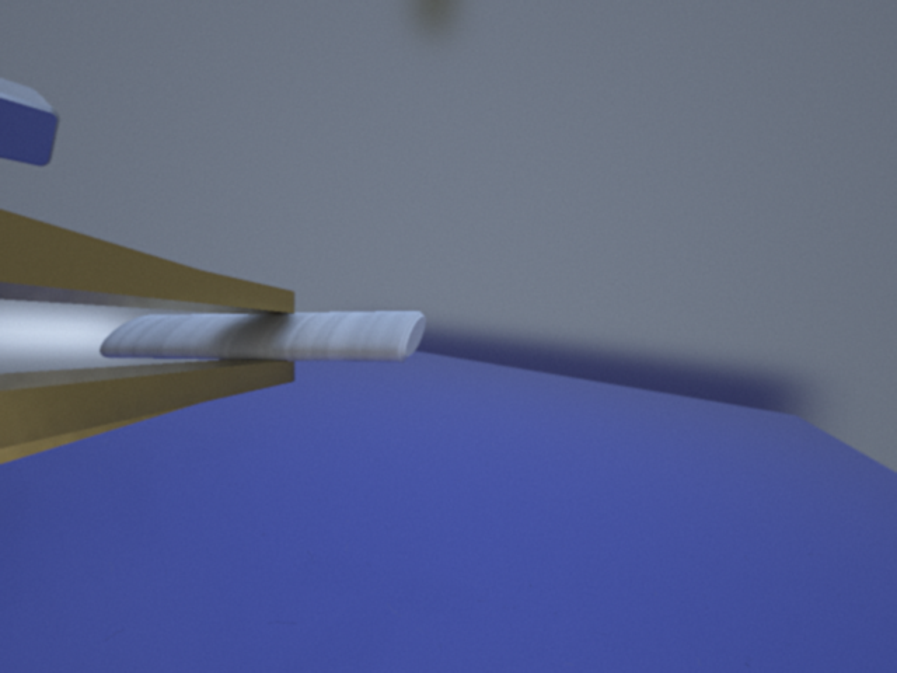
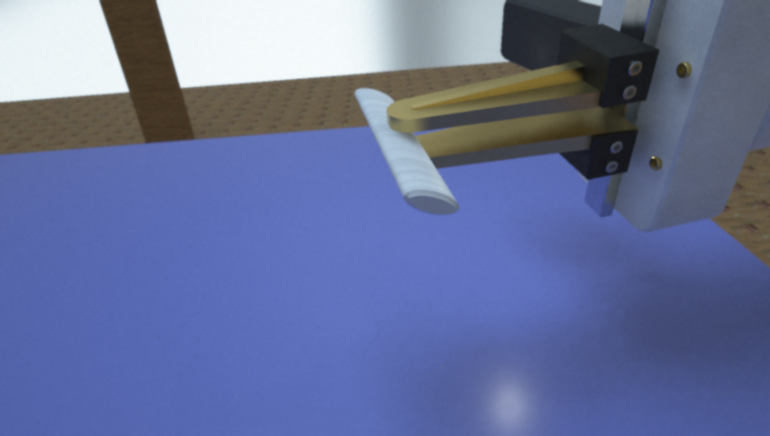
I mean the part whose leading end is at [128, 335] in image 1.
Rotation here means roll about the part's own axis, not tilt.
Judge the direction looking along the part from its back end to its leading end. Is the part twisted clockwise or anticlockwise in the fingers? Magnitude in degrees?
30° anticlockwise
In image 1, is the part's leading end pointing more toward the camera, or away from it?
away
